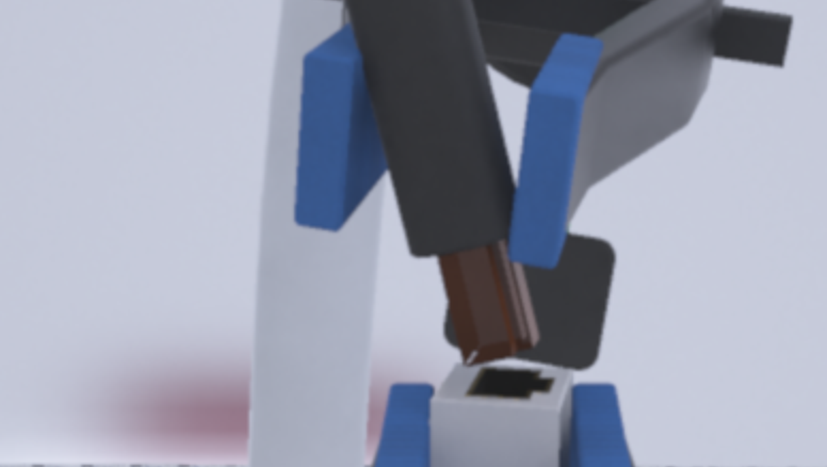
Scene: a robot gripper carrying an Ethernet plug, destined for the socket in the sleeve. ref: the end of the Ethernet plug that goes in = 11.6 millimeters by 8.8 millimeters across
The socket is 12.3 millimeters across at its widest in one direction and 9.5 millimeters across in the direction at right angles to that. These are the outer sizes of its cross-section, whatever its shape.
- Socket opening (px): (504, 382)
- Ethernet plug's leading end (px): (496, 351)
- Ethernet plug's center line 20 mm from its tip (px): (459, 204)
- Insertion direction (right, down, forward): [-0.02, 0.97, 0.23]
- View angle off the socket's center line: 73°
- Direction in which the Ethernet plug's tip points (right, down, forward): [0.24, 0.96, 0.17]
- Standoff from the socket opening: 0.56 cm
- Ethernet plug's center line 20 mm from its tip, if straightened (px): (499, 201)
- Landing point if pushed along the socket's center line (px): (495, 392)

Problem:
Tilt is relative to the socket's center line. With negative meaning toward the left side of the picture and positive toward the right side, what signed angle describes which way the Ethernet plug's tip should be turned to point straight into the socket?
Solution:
-15°

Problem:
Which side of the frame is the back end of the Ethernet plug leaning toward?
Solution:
Left

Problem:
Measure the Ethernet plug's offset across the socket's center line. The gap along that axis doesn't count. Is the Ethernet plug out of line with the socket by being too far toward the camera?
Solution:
Yes

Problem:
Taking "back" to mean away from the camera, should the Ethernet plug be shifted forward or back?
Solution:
back

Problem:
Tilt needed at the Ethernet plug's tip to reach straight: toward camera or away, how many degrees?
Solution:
Away, 3°
